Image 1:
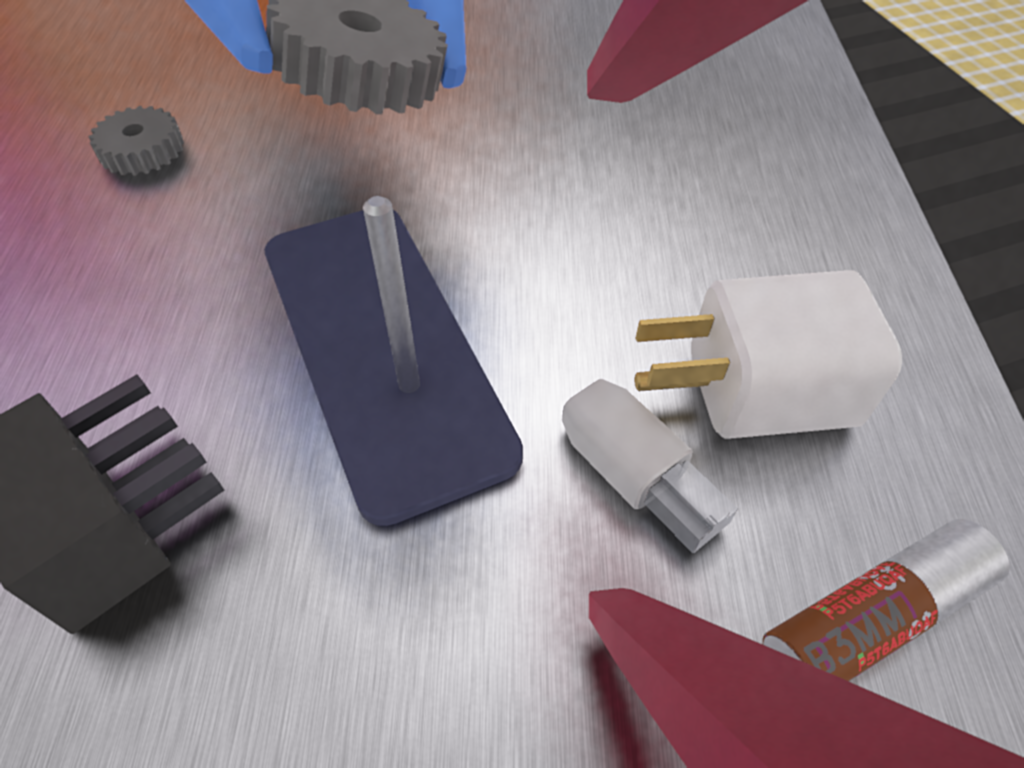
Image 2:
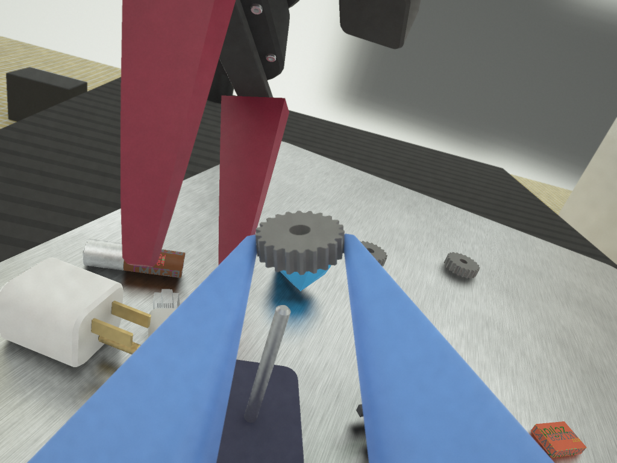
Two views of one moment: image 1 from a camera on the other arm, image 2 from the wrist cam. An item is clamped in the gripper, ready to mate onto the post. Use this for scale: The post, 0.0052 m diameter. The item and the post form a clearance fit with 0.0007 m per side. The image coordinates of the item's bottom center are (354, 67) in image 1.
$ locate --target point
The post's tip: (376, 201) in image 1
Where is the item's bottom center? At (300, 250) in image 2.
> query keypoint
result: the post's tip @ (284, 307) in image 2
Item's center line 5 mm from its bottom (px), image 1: (358, 35)
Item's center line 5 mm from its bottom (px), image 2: (300, 236)
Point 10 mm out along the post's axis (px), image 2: (291, 284)
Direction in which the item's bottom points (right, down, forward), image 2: [0.02, 0.88, 0.47]
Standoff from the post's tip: 24.4 mm
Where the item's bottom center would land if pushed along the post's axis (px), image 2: (281, 311)
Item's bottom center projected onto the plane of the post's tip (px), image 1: (376, 192)

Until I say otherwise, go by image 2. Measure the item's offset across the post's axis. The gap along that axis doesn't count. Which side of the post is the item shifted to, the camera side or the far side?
The camera side, 2.5 mm.

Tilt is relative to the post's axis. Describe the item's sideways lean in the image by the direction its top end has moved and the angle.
Left, 16°

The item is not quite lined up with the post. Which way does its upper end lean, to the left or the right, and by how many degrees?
To the left, 16°

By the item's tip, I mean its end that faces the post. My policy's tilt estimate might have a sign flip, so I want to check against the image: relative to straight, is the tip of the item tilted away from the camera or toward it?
The tip is tilted away from the camera.

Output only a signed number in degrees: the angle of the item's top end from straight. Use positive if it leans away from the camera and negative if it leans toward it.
-3

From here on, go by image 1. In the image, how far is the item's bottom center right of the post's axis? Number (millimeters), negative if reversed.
+0.3
